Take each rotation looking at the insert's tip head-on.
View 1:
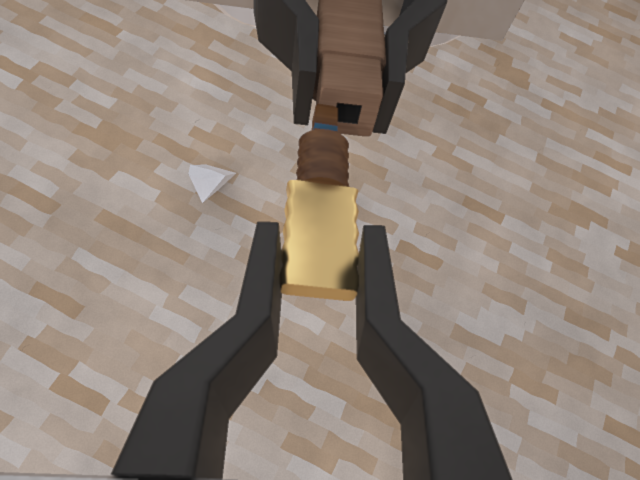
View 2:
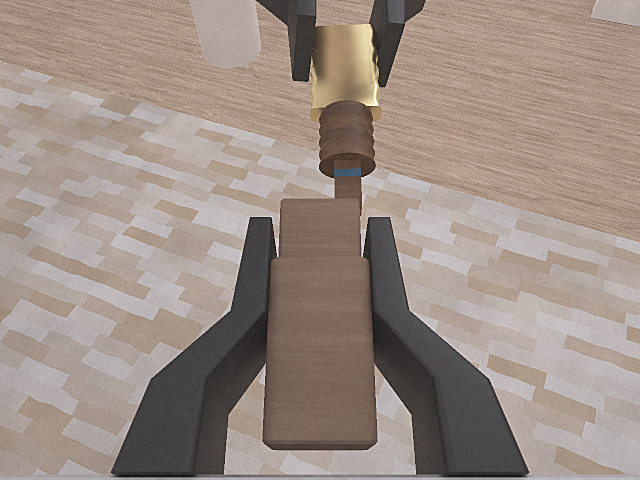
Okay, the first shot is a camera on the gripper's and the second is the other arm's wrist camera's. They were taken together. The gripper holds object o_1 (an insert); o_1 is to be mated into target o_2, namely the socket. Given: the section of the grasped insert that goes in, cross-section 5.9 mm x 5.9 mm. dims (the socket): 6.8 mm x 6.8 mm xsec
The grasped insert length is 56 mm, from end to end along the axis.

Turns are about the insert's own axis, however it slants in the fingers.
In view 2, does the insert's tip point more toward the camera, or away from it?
toward

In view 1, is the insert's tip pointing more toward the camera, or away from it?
away
